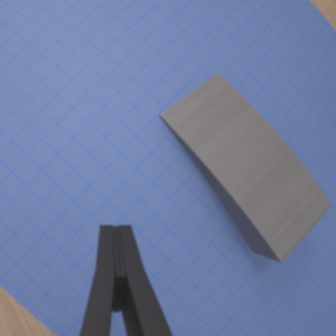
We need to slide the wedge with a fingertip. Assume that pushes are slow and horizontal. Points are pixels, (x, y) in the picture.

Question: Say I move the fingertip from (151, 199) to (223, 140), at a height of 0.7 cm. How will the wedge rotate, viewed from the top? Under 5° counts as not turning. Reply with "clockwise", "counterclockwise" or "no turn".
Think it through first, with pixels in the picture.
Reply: In the picture, it goes mostly right.
The center of mass is at (260, 180).
The push's line passes above the center of mass.
Pushing right, above the center of mass, turns it clockwise.
Answer: clockwise
